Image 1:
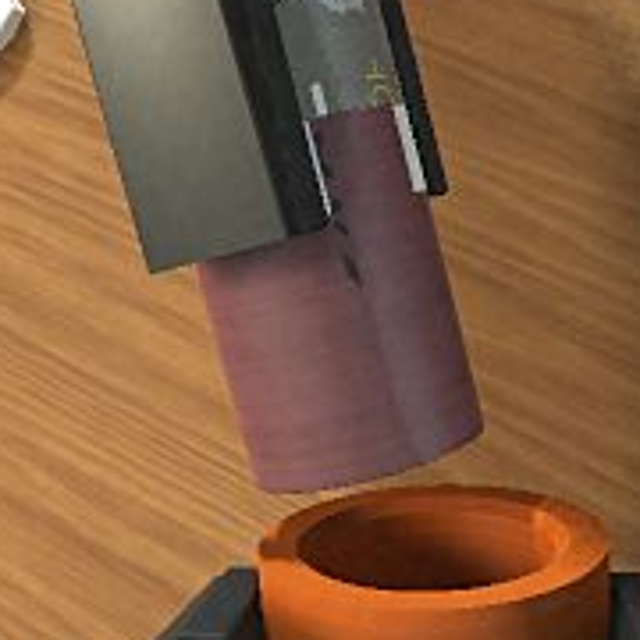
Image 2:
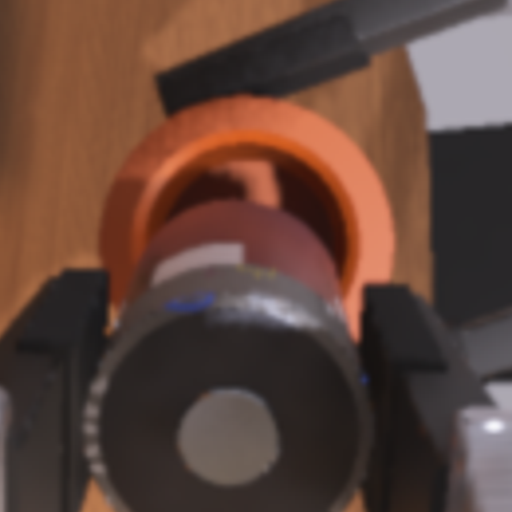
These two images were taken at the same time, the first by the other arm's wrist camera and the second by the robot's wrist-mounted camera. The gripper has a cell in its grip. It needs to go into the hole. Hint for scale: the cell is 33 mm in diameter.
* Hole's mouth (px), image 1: [433, 538]
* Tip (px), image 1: [370, 455]
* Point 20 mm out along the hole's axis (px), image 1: [428, 398]
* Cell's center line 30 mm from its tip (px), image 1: [315, 246]
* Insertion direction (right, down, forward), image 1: [0.04, 0.96, 0.29]
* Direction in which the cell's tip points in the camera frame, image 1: [0.24, 0.95, 0.22]
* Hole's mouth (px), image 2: [245, 244]
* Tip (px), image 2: [234, 303]
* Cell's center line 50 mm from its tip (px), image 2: [229, 404]
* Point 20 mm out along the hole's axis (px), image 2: [244, 242]
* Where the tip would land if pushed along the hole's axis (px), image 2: [236, 301]
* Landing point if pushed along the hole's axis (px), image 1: [374, 529]
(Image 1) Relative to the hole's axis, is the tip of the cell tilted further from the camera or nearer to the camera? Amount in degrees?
Nearer, 4°
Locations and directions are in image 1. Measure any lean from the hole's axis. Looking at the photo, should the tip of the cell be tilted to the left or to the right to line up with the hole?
To the left.
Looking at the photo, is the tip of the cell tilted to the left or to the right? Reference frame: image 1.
To the right.
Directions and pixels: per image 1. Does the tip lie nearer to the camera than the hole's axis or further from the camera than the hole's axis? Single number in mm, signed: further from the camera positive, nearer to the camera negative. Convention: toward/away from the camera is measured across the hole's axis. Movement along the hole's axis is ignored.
4.9
